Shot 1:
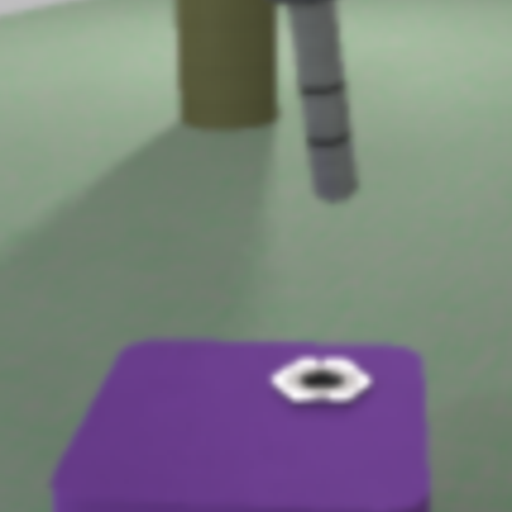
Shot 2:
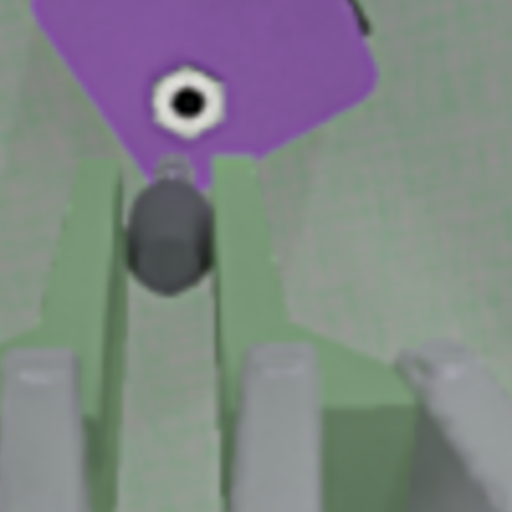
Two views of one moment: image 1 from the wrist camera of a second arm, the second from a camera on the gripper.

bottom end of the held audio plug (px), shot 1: x=336, y=195
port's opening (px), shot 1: x=321, y=380
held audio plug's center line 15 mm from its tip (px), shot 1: x=323, y=96
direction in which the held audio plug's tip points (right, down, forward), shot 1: [0.14, 0.90, 0.42]
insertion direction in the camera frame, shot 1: [0.02, 0.96, 0.27]
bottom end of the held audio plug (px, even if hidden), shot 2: x=174, y=171
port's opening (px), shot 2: x=188, y=102
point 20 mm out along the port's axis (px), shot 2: x=188, y=147
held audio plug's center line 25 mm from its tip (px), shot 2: x=171, y=211
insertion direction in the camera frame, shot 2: [0.00, -0.47, 0.88]
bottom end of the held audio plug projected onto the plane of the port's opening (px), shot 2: x=175, y=104
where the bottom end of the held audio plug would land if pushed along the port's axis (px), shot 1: x=336, y=383
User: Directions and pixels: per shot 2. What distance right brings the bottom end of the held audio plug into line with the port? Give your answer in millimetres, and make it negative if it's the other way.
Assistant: 2.4
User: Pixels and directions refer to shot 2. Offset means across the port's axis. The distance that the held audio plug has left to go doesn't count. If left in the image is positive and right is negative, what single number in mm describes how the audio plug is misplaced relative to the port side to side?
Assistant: +2.4 mm
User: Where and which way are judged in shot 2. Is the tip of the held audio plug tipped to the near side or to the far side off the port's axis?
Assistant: far side
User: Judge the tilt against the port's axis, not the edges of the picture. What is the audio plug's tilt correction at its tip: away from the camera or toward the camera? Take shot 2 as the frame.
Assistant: The tip needs 12° toward the camera.
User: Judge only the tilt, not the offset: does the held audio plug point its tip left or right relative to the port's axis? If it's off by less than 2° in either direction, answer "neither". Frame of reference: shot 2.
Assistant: neither
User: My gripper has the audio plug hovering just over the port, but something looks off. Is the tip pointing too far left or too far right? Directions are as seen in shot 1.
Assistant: Too far right.
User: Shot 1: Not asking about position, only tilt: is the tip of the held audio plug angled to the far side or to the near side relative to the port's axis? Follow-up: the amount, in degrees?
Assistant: far side, 10°
